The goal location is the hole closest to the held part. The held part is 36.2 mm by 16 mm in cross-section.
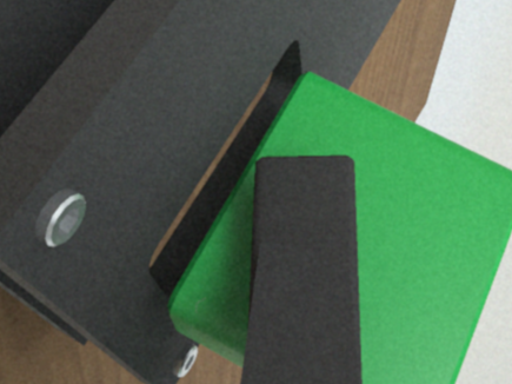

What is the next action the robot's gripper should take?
Tilt the held part's tail end 8° towards the camera, pivoting on its leading end. Move the held part 3 mm up in the image and 1 mm away from the camera. Then slide it straight in.
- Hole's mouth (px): [236, 165]
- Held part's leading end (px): [241, 194]
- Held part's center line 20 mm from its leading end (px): [376, 265]
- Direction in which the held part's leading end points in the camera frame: [-0.89, -0.43, 0.17]
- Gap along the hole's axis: 3 mm
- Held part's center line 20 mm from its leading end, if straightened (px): [376, 264]
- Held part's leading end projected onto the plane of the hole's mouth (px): [223, 185]
